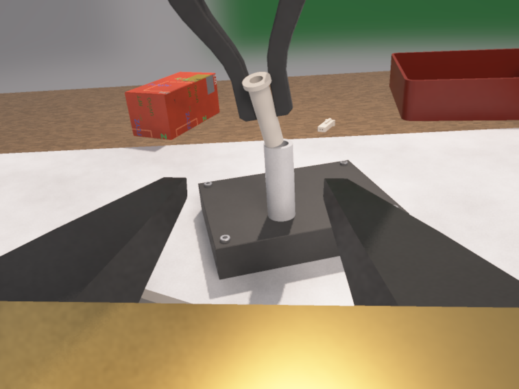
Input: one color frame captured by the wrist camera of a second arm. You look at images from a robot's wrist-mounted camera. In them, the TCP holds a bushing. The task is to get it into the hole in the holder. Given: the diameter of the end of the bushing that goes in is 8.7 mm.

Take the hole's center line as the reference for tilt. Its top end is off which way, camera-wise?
Toward the camera.
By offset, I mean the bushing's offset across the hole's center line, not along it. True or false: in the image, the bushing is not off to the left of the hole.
False
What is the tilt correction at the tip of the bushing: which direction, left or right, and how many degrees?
Left, 11°
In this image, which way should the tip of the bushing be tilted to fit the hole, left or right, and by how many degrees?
Left, 11 degrees
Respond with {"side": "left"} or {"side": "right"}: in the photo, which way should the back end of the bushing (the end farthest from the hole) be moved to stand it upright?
{"side": "right"}
